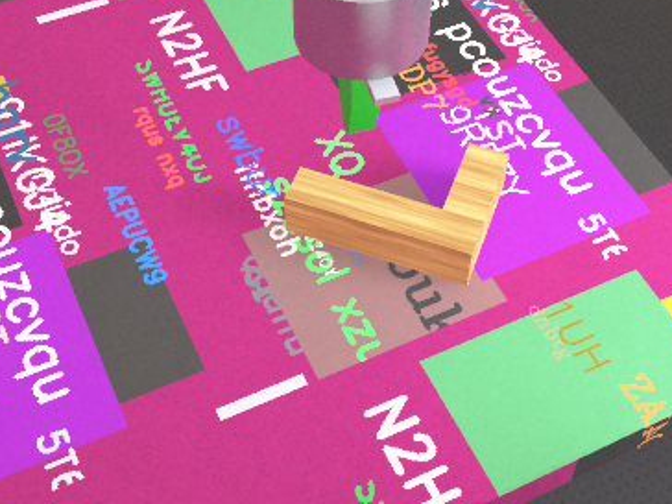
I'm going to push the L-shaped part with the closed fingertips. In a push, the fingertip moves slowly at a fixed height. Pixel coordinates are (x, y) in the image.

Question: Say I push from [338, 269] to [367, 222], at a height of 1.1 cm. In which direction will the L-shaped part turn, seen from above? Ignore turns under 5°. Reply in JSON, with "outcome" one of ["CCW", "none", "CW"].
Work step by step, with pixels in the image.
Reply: In the image, it goes mostly up.
The center of mass is at [412, 216]. Projected to the push's height, it's at [412, 221].
The push's line passes left of the center of mass.
Pushing up, left of the center of mass, turns it clockwise.
Answer: {"outcome": "CW"}
